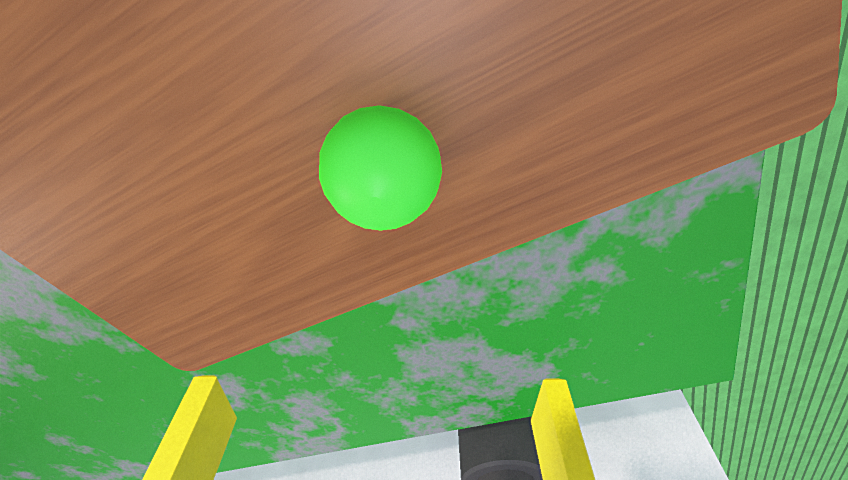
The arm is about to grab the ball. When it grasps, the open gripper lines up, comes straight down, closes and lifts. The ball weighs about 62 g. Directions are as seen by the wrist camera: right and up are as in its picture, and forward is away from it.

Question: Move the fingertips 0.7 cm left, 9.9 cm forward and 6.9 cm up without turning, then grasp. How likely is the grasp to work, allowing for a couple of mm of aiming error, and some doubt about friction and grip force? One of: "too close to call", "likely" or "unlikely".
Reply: likely

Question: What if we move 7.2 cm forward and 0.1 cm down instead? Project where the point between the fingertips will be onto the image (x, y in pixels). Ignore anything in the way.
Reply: (399, 334)

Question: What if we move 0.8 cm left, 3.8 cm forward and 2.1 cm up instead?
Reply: (368, 291)

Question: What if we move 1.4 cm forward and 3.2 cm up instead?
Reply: (387, 264)

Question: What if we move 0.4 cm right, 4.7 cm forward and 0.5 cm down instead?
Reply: (407, 360)

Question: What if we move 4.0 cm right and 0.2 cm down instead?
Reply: (544, 405)

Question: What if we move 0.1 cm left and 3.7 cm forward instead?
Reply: (391, 355)

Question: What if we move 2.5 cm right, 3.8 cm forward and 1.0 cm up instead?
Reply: (467, 323)
